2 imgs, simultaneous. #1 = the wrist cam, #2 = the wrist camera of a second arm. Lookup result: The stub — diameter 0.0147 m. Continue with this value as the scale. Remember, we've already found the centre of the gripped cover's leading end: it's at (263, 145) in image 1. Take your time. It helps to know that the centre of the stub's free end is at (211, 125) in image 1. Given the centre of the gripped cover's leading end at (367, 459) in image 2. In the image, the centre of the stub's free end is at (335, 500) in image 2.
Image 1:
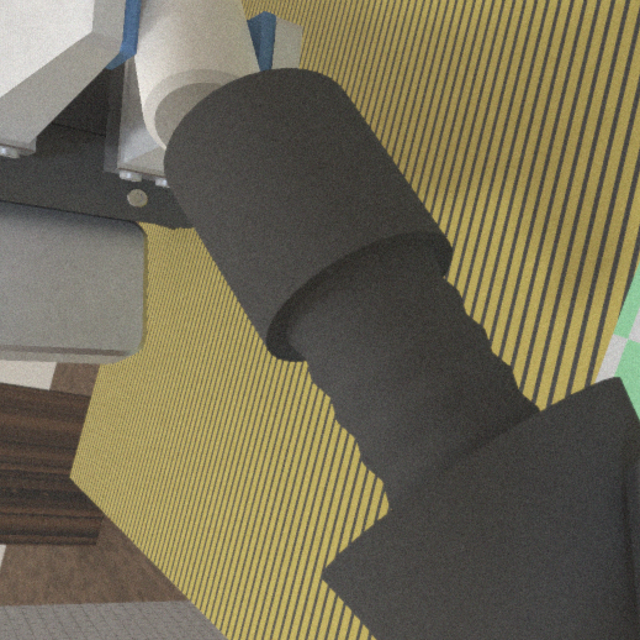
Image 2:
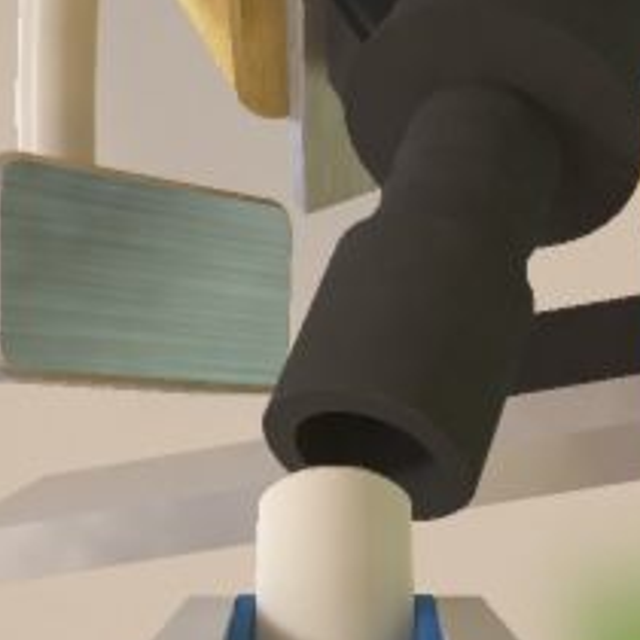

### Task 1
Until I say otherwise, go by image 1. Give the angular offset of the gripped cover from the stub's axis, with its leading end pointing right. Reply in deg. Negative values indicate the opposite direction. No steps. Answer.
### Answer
-16
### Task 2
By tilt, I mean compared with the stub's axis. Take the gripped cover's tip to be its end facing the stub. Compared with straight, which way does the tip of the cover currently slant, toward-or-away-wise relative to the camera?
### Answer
Toward the camera
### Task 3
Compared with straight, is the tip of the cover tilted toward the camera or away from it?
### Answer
The tip is tilted 9° toward the camera.
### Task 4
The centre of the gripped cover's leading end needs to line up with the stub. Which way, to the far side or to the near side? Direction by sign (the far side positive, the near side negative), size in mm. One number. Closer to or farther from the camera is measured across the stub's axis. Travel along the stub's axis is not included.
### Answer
3.3
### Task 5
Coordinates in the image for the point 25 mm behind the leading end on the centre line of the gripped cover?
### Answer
(372, 312)
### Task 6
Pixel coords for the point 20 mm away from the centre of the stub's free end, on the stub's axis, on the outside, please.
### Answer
(237, 247)
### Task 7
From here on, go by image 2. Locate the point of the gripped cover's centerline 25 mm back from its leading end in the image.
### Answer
(436, 278)
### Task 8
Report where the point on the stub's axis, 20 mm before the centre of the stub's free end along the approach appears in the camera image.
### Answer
(335, 334)
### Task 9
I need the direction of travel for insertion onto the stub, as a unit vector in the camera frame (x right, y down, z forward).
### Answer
[0.00, 0.89, -0.46]
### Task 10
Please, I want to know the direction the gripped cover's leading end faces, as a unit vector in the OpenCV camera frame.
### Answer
[-0.32, 0.84, -0.43]
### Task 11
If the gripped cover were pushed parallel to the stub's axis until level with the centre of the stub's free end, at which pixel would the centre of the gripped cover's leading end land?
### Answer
(368, 527)
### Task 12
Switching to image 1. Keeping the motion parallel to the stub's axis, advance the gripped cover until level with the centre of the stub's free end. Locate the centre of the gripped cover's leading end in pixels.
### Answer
(252, 99)
